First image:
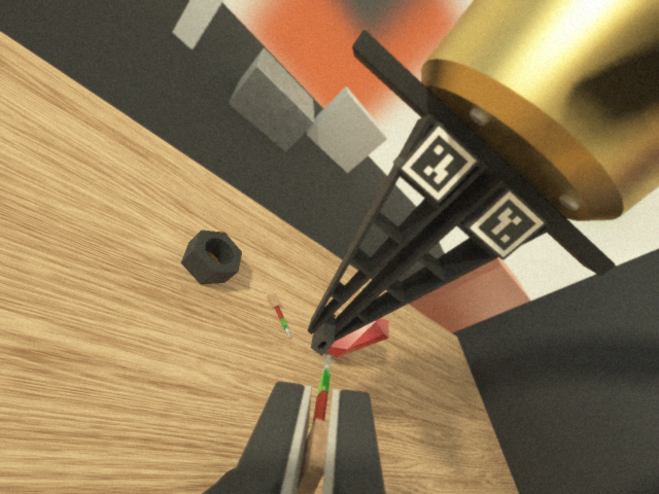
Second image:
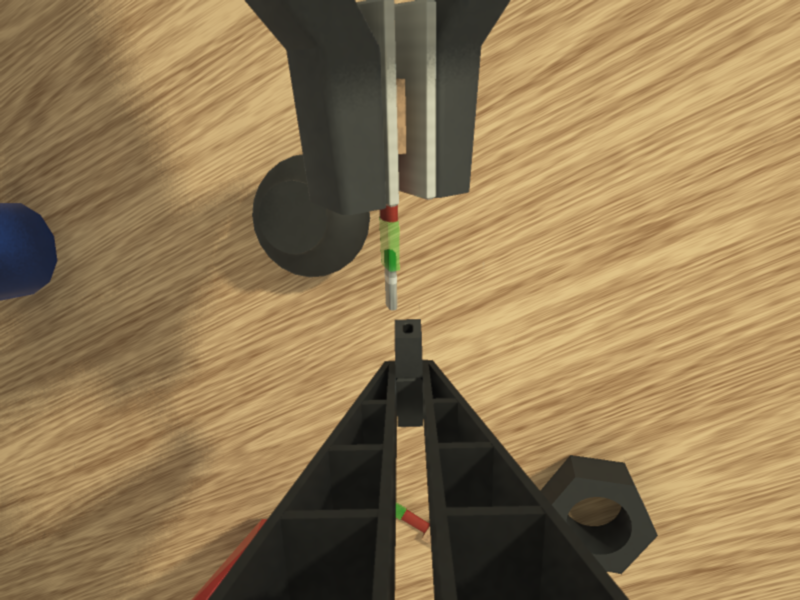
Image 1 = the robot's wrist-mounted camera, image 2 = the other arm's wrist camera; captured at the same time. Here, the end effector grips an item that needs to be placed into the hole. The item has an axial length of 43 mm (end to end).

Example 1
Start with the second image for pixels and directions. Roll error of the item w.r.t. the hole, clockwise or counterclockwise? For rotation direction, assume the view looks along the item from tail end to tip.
counterclockwise
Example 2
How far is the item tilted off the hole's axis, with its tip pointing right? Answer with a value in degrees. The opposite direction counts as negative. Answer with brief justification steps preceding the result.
Tip at (391, 306)
10 mm back along its center line: (390, 260)
If it were straight, that would be at (389, 262)
The difference has a component of 0.4 px right
At about 5.06 px/mm, that's 0.4 / 5.06 = 0.1 mm
Its tail end leans asin(0.1 / 10) = 1° that way, so its tip points left
Answer: -1
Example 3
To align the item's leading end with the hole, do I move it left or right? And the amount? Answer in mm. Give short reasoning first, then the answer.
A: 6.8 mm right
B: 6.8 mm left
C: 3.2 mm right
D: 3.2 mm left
Tip at (391, 306), hole at (407, 328)
Gap along the axis ≈ 5.0 mm
Pushed straight in, it lands at (392, 327)
Its miss has a component of 15.5 px left
Scale that way ≈ 4.78 px/mm
Offset = 15.5 / 4.78 = 3.2 mm
Answer: C
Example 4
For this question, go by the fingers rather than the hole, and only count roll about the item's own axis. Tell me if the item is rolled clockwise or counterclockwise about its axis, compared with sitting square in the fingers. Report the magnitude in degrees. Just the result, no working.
clockwise, 16°
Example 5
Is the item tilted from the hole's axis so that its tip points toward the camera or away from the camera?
toward
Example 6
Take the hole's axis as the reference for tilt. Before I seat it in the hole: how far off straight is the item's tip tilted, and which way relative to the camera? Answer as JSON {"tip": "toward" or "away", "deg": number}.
{"tip": "toward", "deg": 4}
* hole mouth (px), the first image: (322, 345)
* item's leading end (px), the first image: (327, 358)
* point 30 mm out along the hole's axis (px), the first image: (315, 404)
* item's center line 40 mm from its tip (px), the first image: (312, 466)
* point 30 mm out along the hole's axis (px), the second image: (404, 187)
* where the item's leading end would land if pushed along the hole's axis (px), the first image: (328, 350)
